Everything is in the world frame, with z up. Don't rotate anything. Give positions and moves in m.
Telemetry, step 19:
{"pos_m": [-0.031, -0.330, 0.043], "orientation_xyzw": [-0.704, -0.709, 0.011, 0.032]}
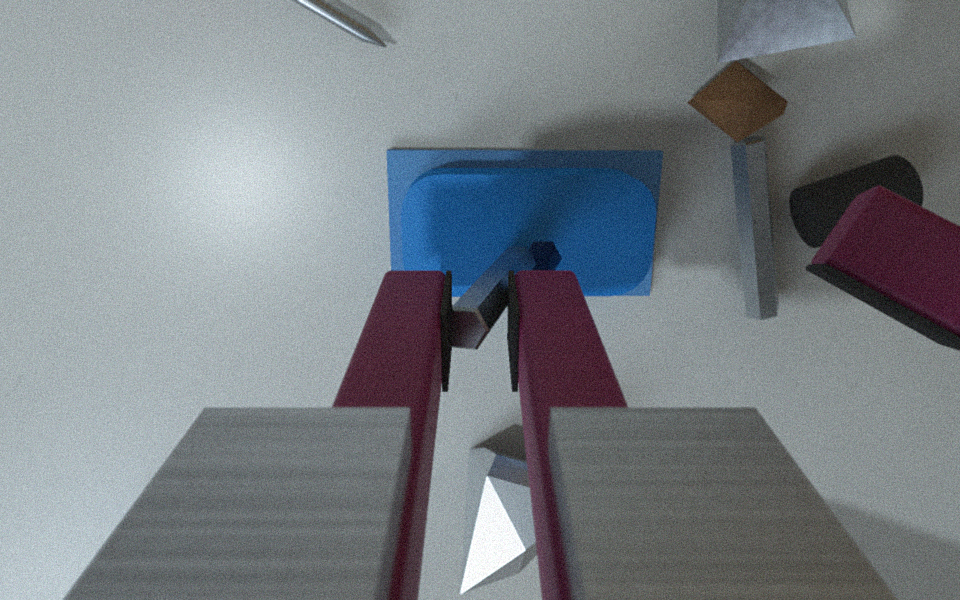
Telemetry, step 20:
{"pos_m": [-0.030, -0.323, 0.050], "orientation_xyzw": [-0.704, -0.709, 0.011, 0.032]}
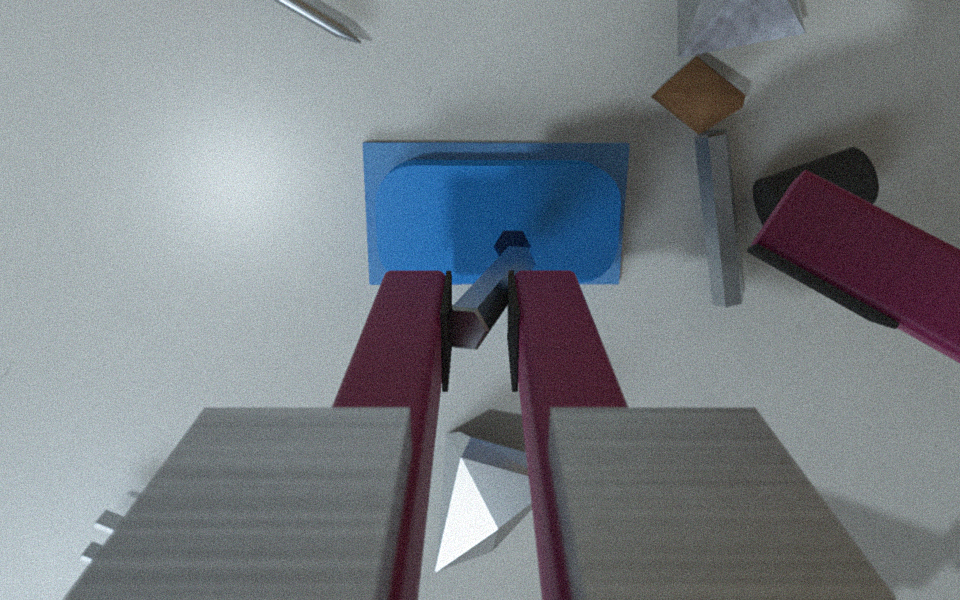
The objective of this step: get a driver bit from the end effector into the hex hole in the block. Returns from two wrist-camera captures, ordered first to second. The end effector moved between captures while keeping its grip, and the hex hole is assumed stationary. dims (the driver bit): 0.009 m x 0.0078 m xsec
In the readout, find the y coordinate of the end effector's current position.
-0.323 m

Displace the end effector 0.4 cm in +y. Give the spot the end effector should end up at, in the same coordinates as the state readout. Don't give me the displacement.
[-0.030, -0.319, 0.050]
